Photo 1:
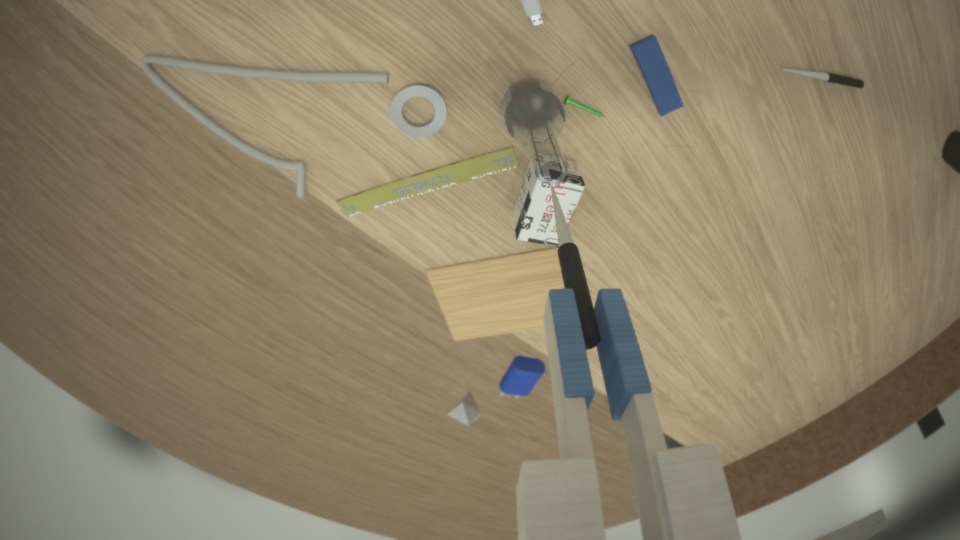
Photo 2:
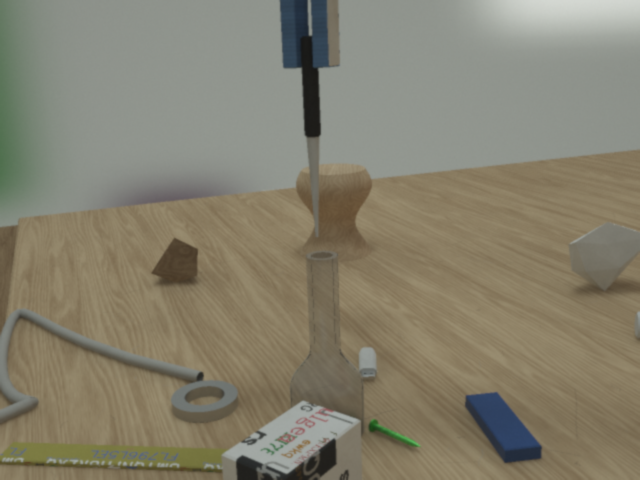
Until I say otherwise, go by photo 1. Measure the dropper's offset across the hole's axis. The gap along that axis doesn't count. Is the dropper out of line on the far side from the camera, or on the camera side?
On the far side from the camera, 3 mm.

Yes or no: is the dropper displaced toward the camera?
No

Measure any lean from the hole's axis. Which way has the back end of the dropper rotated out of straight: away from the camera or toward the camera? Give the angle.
Toward the camera, 2°

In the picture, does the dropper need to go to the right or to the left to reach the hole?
It needs to go to the right.

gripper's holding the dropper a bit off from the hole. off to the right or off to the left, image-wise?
to the left
